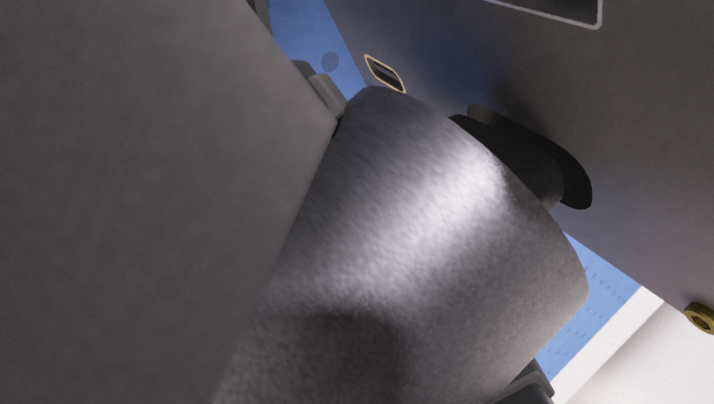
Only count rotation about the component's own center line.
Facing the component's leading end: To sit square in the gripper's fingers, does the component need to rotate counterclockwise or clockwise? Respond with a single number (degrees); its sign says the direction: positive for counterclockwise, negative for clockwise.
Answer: -29.5
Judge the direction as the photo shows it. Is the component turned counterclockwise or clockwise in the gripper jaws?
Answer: Clockwise
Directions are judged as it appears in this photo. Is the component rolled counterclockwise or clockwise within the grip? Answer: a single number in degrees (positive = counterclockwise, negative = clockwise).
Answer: -29.5
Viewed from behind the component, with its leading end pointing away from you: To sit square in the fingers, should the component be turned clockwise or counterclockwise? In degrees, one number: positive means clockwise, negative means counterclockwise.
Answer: -29.5
